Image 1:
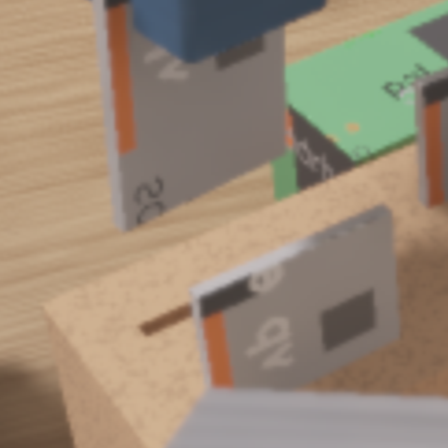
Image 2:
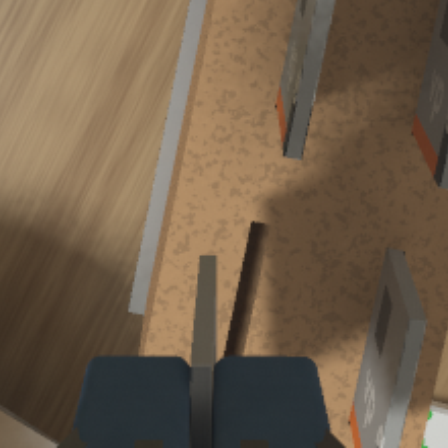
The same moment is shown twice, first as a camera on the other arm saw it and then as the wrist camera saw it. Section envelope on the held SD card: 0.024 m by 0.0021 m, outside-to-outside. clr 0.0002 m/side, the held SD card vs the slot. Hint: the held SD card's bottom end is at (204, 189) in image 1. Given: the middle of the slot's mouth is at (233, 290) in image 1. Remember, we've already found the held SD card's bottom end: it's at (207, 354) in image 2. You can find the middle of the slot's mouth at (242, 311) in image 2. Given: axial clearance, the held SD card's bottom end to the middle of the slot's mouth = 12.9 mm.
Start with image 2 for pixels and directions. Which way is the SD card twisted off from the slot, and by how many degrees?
Counterclockwise, 11°
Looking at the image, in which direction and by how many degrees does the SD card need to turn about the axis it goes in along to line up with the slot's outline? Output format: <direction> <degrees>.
clockwise 11
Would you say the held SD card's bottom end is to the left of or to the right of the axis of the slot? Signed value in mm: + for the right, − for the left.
-4.3
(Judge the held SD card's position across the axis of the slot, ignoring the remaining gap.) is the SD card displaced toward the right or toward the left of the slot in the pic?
toward the left
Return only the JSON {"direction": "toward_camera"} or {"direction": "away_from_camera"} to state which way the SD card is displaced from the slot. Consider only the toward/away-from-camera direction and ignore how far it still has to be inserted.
{"direction": "toward_camera"}
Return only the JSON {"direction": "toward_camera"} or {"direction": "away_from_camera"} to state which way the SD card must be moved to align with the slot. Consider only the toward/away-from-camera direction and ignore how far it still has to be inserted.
{"direction": "away_from_camera"}
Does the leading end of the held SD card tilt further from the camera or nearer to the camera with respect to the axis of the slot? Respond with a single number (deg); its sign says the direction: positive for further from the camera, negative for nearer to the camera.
+5
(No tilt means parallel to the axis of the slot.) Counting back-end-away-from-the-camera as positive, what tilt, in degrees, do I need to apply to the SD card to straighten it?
5 degrees
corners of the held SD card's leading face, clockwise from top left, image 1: (113, 226), (276, 148), (287, 155), (125, 234)
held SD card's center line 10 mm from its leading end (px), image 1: (200, 118)
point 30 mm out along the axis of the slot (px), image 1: (205, 89)
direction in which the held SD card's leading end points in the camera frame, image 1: [-0.08, 0.83, 0.54]
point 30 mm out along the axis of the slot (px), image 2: (246, 441)
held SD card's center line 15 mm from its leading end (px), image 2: (204, 411)
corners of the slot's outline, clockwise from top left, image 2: (251, 220), (270, 224), (233, 401), (214, 397)
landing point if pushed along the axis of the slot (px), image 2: (209, 305)
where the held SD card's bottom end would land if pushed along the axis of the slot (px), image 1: (216, 270)
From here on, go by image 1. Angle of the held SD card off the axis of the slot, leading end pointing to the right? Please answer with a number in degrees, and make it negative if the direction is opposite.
-4
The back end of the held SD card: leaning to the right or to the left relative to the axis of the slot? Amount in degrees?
4° right
